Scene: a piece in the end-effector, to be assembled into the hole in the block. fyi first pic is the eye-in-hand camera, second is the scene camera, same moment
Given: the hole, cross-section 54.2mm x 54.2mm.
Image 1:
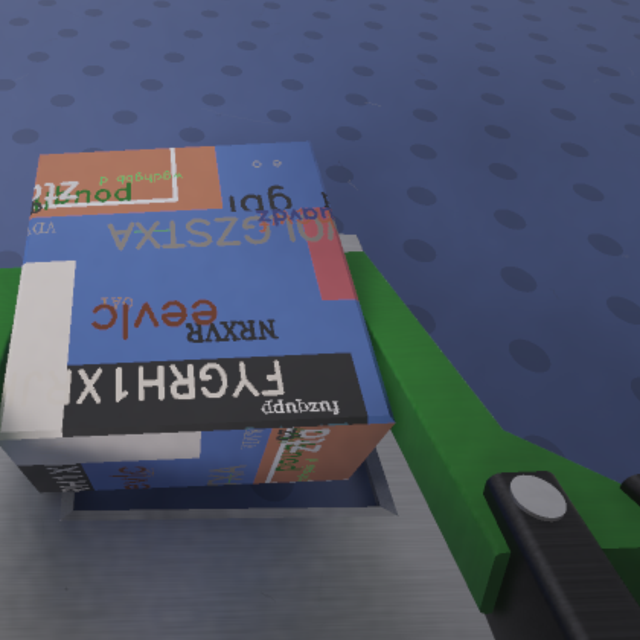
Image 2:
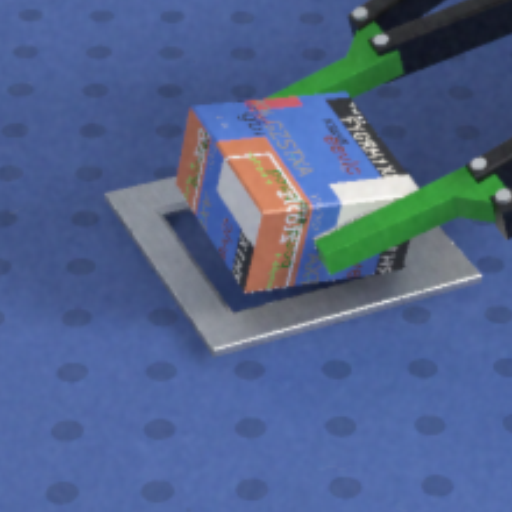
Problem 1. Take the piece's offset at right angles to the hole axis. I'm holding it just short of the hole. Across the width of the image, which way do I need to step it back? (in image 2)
To the left.
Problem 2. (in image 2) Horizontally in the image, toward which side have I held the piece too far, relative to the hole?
The right.
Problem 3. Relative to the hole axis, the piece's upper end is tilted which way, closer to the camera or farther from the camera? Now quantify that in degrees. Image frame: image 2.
1 deg closer
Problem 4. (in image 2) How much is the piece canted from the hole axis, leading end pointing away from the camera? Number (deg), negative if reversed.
1
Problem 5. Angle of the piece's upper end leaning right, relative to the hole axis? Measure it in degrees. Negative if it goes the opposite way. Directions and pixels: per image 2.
10
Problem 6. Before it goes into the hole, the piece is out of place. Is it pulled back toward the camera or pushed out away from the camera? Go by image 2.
Pulled back
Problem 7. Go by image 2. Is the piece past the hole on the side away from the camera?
No
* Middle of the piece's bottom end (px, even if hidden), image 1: (183, 342)
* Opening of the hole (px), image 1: (213, 365)
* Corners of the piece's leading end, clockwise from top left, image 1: (68, 245), (287, 234), (341, 476), (45, 488)
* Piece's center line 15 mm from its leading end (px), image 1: (183, 306)
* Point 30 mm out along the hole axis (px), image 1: (233, 270)
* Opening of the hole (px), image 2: (278, 237)
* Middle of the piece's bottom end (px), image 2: (287, 228)
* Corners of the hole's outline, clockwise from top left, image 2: (162, 210), (320, 171), (397, 264), (232, 309)
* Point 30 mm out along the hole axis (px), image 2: (279, 155)
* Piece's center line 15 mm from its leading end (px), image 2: (297, 189)
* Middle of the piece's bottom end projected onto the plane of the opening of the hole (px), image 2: (287, 249)
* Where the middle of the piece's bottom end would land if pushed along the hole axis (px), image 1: (180, 364)
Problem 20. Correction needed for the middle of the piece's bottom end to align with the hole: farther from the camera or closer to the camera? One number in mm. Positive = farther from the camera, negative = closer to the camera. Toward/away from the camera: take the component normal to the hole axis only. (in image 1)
1.4
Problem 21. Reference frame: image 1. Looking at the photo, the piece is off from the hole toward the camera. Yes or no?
Yes
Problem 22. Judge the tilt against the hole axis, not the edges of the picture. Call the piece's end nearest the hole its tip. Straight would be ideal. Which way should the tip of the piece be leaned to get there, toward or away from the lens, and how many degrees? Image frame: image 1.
Toward the lens, 10°
